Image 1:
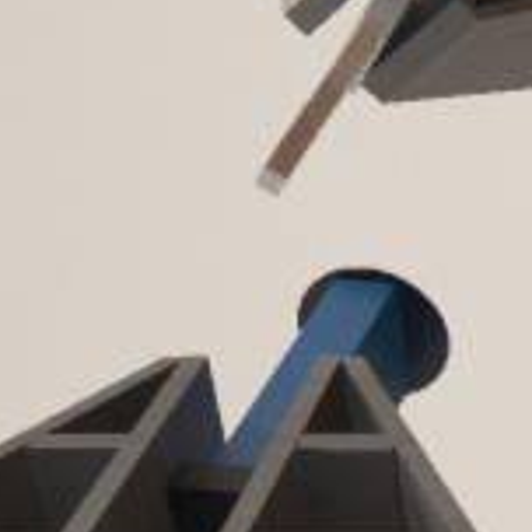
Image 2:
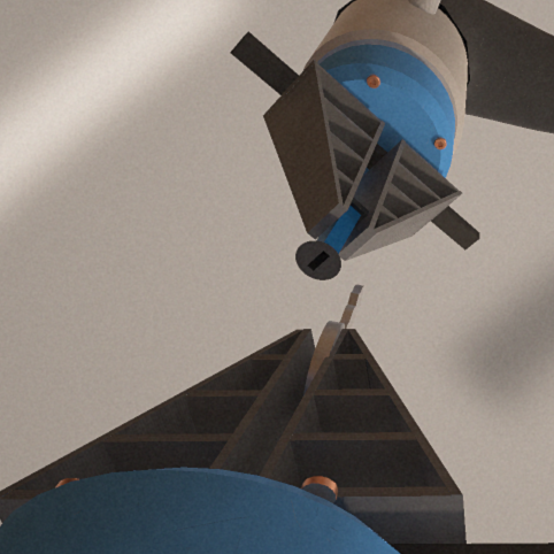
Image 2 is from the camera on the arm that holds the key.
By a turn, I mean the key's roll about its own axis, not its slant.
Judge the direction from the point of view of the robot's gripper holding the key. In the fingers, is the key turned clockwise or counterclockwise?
clockwise
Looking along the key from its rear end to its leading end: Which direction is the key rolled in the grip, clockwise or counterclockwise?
clockwise
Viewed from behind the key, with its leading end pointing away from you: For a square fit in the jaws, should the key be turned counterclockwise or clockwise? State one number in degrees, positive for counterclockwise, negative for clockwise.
15
